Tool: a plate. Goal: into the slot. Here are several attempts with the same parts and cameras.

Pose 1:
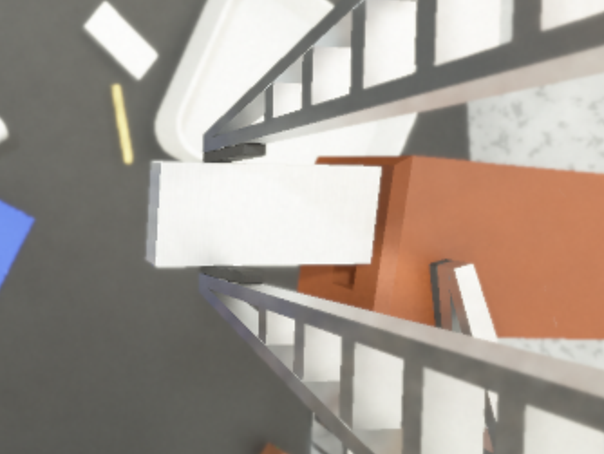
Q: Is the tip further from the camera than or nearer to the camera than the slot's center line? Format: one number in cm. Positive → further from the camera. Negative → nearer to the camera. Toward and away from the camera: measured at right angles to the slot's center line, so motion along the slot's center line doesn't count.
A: -0.75
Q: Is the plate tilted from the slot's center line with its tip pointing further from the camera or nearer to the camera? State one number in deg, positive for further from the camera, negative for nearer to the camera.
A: 0

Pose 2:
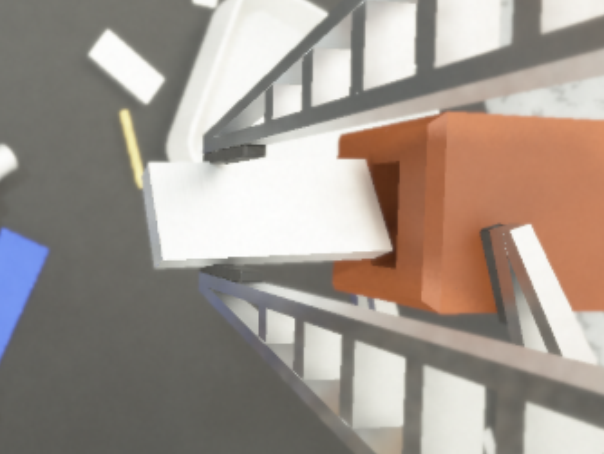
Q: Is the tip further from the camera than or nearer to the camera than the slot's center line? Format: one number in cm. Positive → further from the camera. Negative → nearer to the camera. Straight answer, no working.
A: 0.21
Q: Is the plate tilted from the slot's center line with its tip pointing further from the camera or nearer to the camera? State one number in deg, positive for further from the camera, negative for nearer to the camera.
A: 0

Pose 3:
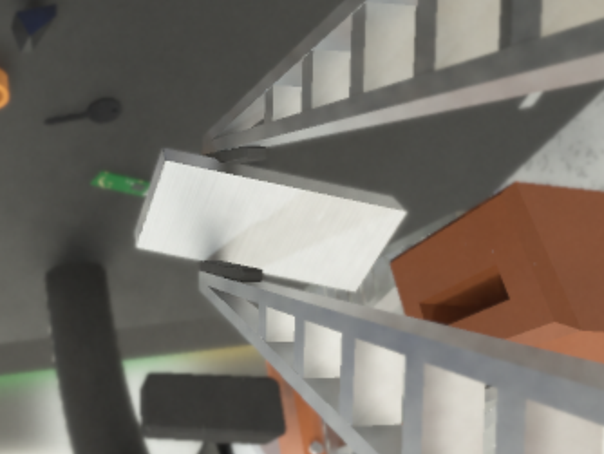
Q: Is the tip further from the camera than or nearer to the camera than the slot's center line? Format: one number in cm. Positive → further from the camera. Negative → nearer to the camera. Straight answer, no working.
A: -0.16
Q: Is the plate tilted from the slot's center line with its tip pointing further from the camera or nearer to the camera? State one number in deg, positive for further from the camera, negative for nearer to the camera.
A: -3
